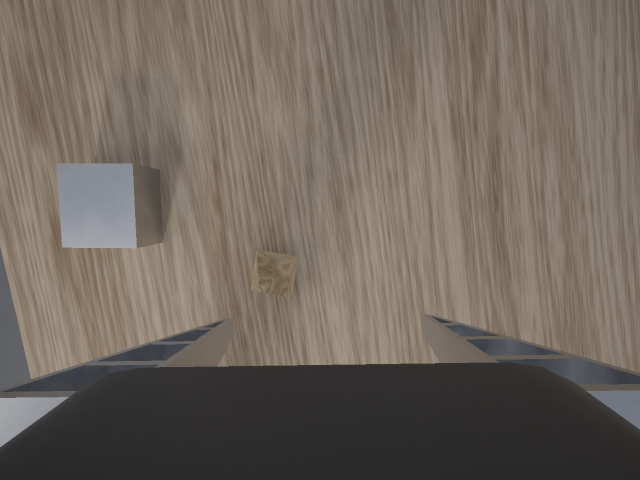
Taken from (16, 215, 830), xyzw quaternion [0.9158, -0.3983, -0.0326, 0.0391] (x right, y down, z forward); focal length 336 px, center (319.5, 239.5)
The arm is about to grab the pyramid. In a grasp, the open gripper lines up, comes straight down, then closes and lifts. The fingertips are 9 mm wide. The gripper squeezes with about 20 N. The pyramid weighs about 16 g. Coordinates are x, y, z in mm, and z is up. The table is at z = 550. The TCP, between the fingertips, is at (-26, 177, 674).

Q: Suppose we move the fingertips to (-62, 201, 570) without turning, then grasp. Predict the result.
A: It's held firmly, and lifts cleanly.
